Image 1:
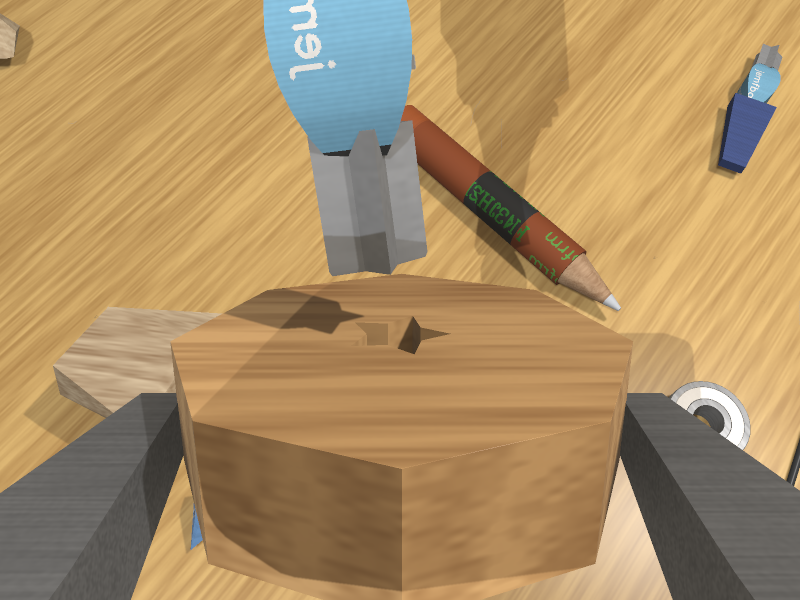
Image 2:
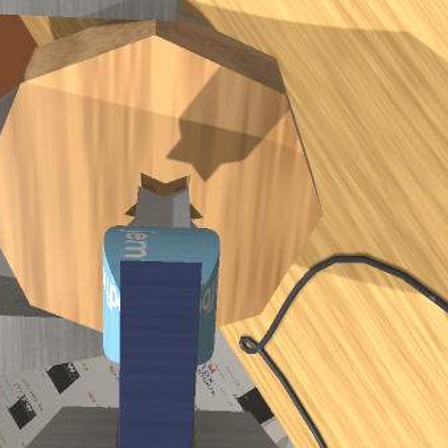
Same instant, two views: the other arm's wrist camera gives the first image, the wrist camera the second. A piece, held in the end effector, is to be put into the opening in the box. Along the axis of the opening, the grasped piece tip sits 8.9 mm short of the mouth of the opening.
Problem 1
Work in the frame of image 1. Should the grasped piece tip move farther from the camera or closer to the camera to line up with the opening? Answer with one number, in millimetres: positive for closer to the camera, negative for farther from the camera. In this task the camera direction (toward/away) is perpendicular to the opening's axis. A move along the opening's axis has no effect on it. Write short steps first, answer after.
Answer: Image 1: tip at [375, 262], opening at [396, 333]
Image 2: tip at [162, 217], opening at [164, 204]
Let g be the gap along the axis, d the offset away from image 1's camera, and s the offset to the right in image 1
s ≈ -2.5 mm
In image 1 it looks 8.3 mm out along the axis: 0.93 g + 0.37 d + 0.01 s = 8.3
In image 2 it looks -0.2 mm across the axis (right is positive): 1.0 d + 0.02 s = -0.2
Solving: g = 9.0 mm, d = -0.2 mm
Final answer: -0.2
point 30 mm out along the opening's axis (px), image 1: [396, 72]
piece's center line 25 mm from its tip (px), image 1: [343, 35]
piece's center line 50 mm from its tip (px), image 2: [156, 402]
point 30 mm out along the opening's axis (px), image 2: [159, 312]
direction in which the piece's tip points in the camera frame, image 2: [0.01, -0.43, 0.90]
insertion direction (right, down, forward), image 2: [0.02, -0.54, 0.84]
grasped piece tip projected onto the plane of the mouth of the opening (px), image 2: [163, 190]
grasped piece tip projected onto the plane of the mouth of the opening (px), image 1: [376, 334]

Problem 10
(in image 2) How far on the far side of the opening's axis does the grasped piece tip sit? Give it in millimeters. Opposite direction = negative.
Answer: -2.5

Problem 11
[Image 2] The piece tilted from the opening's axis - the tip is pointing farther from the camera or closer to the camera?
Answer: farther
